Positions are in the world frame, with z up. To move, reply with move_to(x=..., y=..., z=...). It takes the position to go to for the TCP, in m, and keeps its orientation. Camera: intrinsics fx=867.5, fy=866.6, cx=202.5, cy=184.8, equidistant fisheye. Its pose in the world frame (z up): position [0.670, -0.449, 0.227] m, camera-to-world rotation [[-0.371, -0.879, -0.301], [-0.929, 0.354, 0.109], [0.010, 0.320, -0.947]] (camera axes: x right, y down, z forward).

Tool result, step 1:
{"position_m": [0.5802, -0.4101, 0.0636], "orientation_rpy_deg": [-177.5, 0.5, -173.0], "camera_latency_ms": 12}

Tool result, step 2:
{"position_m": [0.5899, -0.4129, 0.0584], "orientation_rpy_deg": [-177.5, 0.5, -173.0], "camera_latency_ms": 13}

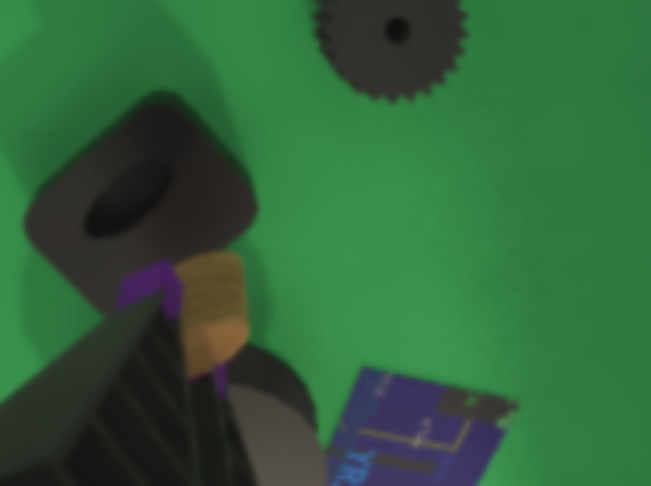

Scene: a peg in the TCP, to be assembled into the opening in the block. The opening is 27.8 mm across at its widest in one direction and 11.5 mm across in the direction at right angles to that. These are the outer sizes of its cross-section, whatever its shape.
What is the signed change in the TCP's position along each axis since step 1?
[0.0097, -0.0028, -0.0052]
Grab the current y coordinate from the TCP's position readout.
-0.4129 m
